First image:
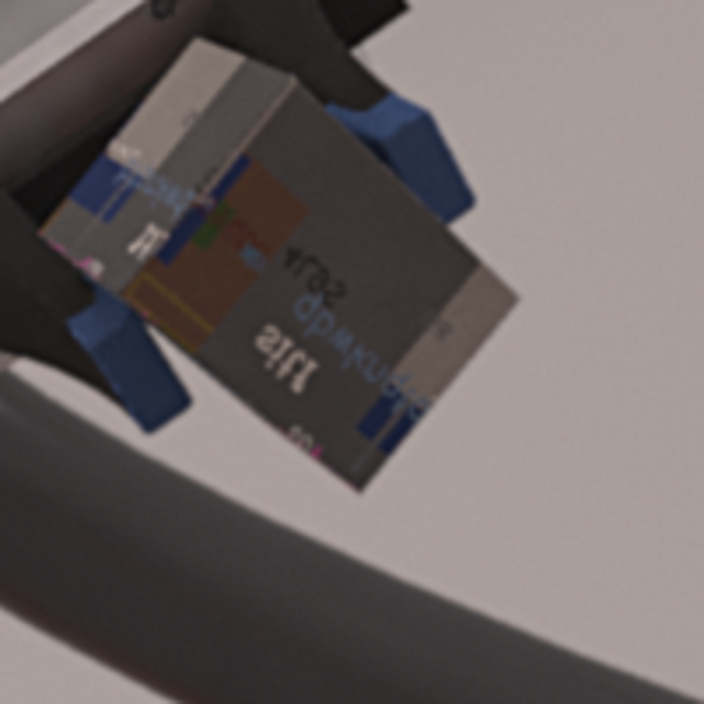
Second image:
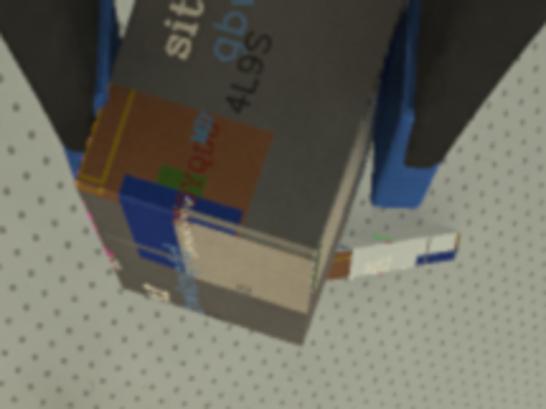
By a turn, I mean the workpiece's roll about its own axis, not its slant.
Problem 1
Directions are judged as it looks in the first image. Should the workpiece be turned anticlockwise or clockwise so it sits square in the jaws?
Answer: clockwise
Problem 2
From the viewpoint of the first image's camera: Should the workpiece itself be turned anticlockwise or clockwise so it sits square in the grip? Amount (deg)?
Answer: clockwise, 16°
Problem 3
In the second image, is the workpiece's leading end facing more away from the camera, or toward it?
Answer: away
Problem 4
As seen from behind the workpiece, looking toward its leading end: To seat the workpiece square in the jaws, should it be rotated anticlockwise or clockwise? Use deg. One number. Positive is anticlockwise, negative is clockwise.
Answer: 16
